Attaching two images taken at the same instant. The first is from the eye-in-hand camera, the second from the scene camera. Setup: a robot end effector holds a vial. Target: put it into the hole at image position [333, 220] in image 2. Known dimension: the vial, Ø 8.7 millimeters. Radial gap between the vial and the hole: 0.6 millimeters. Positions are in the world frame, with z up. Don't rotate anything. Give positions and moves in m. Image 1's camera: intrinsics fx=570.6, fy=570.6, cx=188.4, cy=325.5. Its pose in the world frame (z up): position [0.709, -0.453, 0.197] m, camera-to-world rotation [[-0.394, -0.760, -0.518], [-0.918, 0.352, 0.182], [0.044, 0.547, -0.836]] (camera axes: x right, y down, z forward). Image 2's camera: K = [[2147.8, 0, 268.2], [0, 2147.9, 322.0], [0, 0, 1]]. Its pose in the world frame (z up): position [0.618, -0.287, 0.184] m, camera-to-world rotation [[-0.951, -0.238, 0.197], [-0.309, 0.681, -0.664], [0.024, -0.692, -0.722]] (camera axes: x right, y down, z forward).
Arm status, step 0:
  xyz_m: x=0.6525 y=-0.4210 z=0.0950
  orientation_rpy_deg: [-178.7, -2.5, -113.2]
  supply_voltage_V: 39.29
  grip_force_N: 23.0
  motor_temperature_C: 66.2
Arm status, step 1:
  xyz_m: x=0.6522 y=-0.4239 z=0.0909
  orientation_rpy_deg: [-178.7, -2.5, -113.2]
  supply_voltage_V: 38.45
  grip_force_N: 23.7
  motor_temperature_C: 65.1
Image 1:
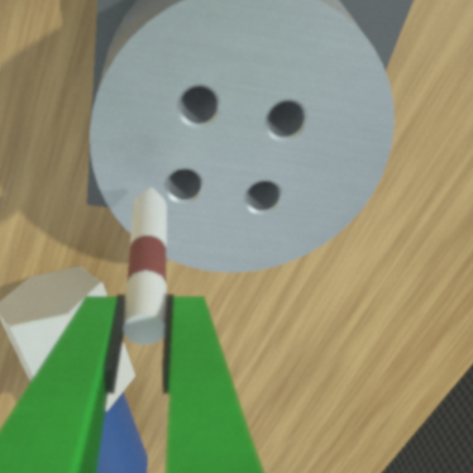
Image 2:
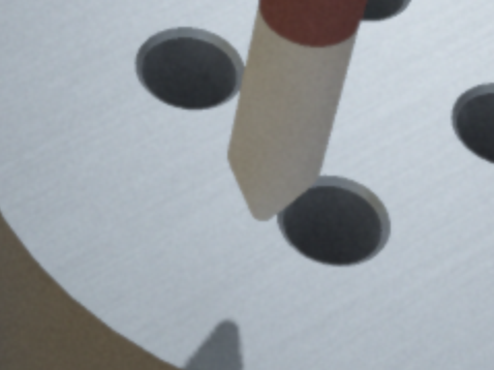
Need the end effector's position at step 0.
x=0.6525 y=-0.4210 z=0.0950
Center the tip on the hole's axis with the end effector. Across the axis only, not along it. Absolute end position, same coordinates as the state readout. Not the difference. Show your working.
Now at x=0.6522 y=-0.4239 z=0.0909
Move by x=-0.0059 y=-0.0076 z=-0.0002
x: 0.6522 - 0.0059 = 0.6463
y: -0.4239 - 0.0076 = -0.4315
z: 0.0909 - 0.0002 = 0.0907
Answer: x=0.6463 y=-0.4315 z=0.0907
